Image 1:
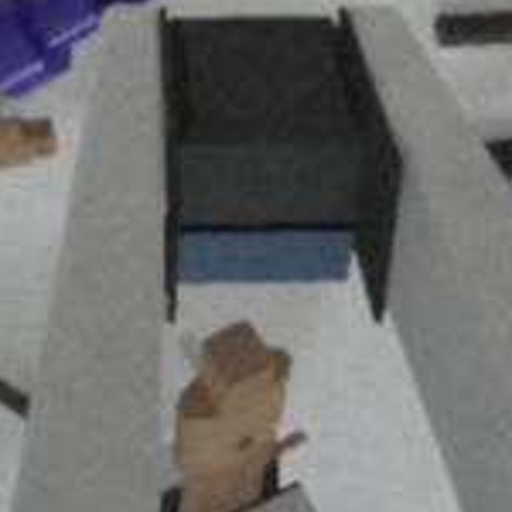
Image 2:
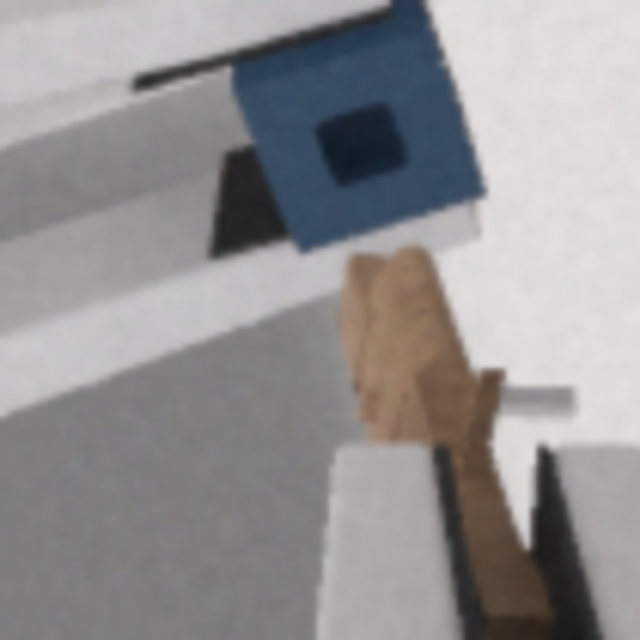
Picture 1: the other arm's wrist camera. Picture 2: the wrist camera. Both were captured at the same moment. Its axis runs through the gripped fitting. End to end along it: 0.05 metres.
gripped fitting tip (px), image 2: (384, 291)
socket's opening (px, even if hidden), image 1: (248, 211)
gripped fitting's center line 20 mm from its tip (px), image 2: (425, 428)
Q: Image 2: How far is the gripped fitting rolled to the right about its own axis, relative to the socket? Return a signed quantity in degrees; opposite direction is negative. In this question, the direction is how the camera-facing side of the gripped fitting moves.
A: 26
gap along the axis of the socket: 26.8 mm
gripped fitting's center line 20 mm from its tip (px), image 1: (228, 431)
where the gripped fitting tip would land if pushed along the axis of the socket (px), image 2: (358, 142)
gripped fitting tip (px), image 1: (238, 351)
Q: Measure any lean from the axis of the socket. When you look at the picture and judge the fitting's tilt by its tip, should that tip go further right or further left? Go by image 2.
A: The tip should go further right.
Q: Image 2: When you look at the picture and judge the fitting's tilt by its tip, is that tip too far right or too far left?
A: The tip is too far left.
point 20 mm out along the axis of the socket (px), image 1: (238, 316)
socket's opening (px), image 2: (362, 145)
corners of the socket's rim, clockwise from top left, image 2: (310, 124), (388, 99), (413, 165), (336, 189)
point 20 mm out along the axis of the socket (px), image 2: (382, 252)
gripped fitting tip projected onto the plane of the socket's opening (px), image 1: (252, 214)
